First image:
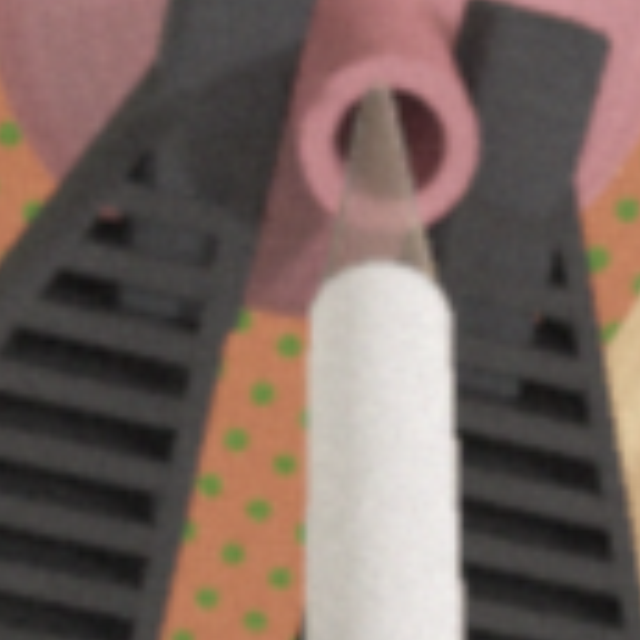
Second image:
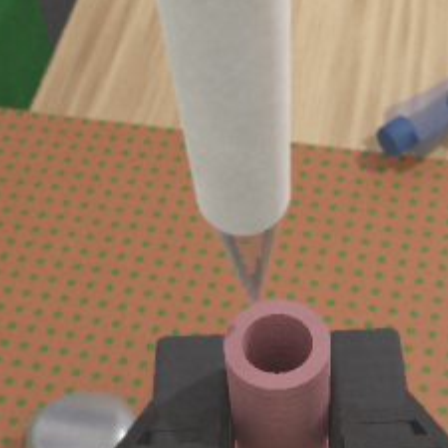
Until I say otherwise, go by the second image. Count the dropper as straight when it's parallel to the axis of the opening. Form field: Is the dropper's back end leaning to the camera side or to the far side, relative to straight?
The back end leans 16.5° to the camera side.
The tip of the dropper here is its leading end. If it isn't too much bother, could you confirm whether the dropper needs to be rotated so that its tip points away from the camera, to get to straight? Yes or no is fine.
No
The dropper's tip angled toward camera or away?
away
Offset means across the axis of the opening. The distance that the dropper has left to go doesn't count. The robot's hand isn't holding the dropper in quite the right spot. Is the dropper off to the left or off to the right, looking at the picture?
It's off to the left.
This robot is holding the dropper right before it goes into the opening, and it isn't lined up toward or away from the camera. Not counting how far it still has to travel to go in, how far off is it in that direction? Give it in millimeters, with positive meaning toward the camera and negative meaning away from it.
-3.6 mm
